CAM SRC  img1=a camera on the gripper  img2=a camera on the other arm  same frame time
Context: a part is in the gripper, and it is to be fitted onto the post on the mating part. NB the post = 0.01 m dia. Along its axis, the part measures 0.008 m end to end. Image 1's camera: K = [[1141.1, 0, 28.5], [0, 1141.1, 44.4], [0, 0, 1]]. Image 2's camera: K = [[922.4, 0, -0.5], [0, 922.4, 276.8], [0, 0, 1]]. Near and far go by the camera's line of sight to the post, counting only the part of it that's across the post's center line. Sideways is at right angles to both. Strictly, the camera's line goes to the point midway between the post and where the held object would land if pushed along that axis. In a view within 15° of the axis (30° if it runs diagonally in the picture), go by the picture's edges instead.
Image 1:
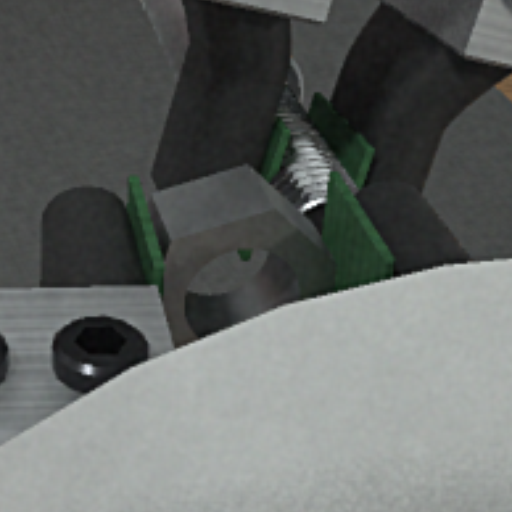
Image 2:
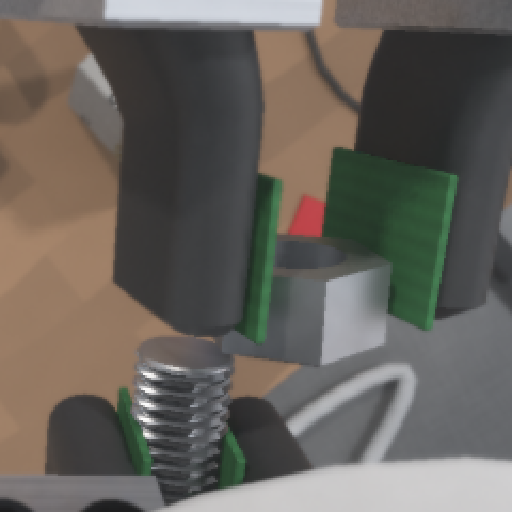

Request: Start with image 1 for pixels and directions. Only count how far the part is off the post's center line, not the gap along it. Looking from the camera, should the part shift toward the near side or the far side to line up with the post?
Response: Far side
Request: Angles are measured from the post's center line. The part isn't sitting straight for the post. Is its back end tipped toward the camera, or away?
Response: Away
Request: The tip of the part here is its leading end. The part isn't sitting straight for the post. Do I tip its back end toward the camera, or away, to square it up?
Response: Toward
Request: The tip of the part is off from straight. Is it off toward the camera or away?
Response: toward
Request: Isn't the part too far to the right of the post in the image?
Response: No
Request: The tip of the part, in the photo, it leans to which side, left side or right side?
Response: left
